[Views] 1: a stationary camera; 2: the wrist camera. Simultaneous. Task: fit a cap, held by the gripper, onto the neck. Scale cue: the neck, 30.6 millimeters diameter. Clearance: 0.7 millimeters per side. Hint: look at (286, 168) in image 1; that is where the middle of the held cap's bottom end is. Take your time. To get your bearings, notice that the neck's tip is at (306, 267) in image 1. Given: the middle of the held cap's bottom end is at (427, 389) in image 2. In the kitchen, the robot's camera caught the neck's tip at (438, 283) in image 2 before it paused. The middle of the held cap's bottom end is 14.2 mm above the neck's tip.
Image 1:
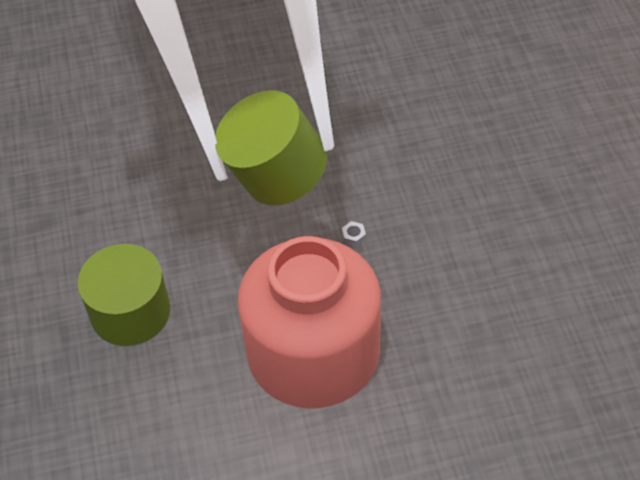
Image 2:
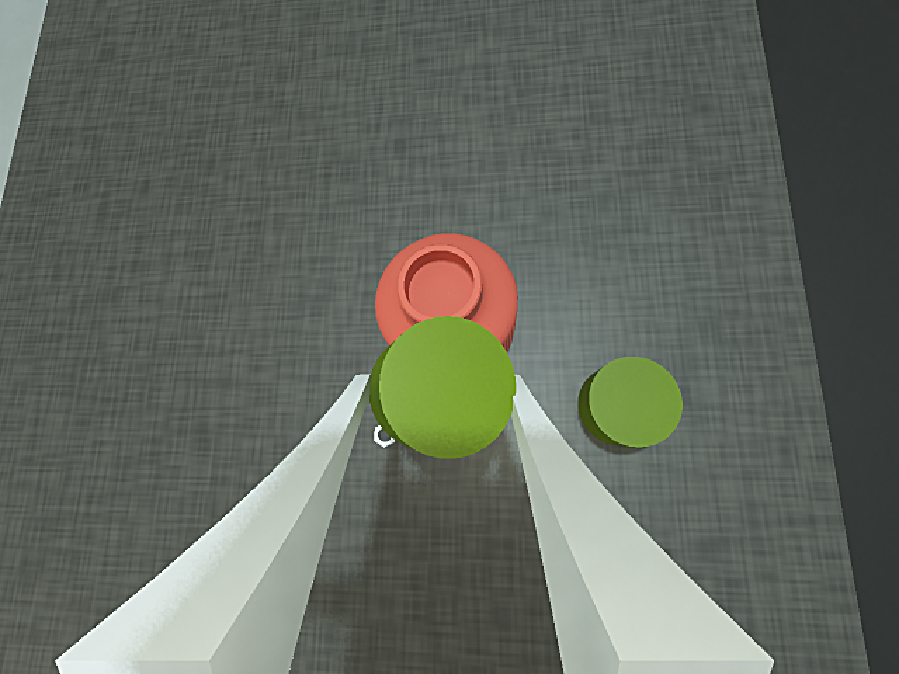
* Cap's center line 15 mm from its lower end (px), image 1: (269, 146)
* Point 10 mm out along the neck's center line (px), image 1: (305, 253)
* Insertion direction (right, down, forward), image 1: [0.03, 0.58, 0.81]
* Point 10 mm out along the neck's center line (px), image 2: (434, 273)
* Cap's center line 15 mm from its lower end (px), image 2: (439, 387)
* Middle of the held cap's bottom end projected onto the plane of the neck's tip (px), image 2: (433, 393)
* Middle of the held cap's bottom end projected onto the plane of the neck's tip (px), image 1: (288, 190)
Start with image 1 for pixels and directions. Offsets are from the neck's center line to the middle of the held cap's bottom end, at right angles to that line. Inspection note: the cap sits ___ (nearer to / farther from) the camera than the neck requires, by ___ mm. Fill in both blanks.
Farther from, 38.5 mm
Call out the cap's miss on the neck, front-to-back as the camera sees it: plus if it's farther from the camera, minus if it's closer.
+38.5 mm
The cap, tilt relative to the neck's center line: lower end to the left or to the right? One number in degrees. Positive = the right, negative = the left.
+22
